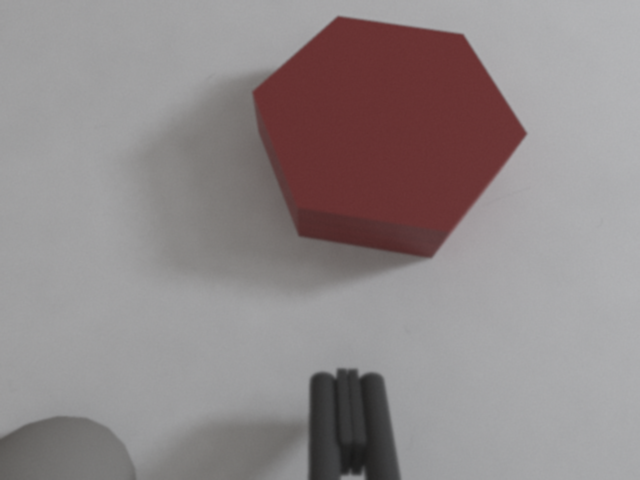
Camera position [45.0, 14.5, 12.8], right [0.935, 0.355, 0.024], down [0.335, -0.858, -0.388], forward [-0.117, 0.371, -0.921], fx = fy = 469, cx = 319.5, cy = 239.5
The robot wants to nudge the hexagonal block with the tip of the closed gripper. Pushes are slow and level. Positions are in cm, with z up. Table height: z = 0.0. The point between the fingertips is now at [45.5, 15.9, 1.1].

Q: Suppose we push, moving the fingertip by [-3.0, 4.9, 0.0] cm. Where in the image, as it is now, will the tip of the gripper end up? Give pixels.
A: [304, 180]

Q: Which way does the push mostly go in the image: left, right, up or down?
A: up

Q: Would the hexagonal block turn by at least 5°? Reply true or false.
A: true

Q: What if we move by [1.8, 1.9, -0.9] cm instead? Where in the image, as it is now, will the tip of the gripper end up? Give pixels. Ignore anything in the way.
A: [430, 344]
